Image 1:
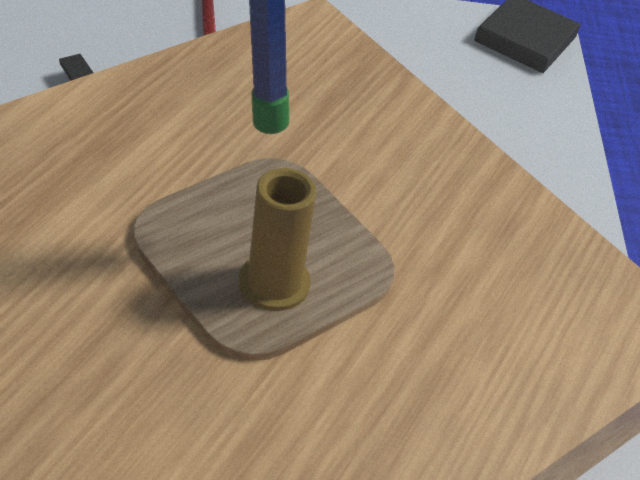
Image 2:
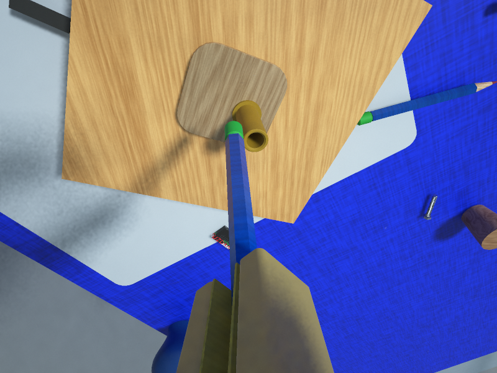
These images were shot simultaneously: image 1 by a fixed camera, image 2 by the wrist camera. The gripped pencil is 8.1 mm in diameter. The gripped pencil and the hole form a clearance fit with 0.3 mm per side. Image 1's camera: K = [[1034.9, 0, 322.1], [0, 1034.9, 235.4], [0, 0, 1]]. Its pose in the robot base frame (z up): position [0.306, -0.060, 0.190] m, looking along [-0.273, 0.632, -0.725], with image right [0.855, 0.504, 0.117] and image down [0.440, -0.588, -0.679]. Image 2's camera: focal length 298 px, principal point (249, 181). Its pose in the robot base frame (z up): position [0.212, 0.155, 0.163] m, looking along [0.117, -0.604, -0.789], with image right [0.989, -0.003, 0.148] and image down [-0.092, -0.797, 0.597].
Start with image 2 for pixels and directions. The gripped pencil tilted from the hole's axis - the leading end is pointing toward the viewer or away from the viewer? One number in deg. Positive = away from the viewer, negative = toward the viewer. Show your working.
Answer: Leading end at (233, 127)
50 mm back along its center line: (240, 209)
If it were straight, that would be at (249, 198)
The difference has a component of 8.9 px away from the viewer
At about 2.29 px/mm, that's 8.9 / 2.29 = 3.9 mm
Its rear end leans asin(3.9 / 50) = 4° that way, so its leading end points toward the viewer
Answer: -4
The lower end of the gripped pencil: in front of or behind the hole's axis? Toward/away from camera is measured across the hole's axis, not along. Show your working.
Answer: Image 2: leading end at (233, 127), hole at (255, 141)
Image 1: leading end at (271, 124), hole at (286, 187)
Let g be the gap along the axis, d the offset away from image 2's camera, and s the offset to the right in image 2
s ≈ -8.3 mm
In image 2 it looks -9.1 mm out along the axis: 0.51 g + 0.86 d + 0.05 s = -9.1
In image 1 it looks 13.2 mm out along the axis: 0.72 g - 0.68 d - 0.16 s = 13.2
Solving: g = 4.5 mm, d = -12.7 mm
Answer: In front
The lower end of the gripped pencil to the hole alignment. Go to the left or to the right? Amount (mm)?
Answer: 8.3 mm right
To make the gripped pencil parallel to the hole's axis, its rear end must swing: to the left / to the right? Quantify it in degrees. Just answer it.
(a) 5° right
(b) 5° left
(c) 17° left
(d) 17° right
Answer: a
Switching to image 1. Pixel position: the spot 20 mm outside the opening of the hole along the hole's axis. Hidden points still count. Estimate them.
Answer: (296, 116)
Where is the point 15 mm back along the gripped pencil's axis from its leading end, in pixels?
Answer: (269, 72)
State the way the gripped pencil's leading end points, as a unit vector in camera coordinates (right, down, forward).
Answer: [-0.01, 0.65, 0.76]
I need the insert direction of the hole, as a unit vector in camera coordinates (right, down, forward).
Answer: [-0.12, 0.68, 0.72]
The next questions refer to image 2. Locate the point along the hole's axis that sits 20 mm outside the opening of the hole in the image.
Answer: (263, 163)
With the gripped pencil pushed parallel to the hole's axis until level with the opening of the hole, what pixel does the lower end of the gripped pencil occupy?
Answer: (232, 123)
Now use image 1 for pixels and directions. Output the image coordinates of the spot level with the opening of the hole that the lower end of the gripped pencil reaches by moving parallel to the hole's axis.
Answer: (269, 139)
